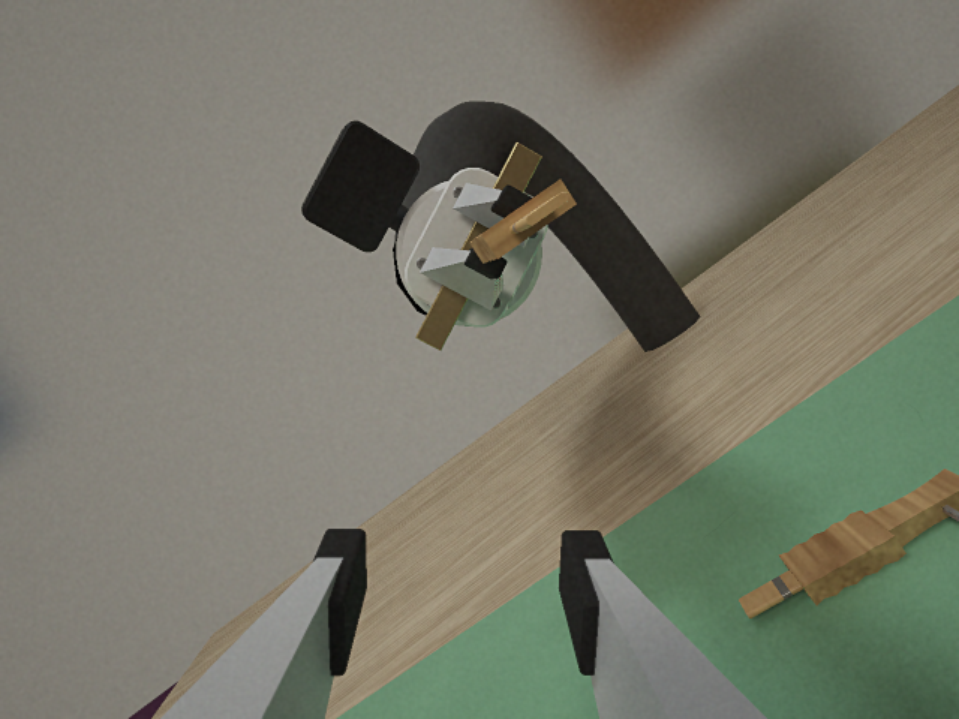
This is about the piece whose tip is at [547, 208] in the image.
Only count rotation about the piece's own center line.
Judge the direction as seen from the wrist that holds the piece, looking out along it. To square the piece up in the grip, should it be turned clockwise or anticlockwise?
clockwise
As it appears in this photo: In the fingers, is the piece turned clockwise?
yes
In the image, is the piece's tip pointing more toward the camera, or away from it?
toward
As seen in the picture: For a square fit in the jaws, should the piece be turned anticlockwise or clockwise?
anticlockwise
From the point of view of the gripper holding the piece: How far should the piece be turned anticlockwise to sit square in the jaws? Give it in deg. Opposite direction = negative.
-27
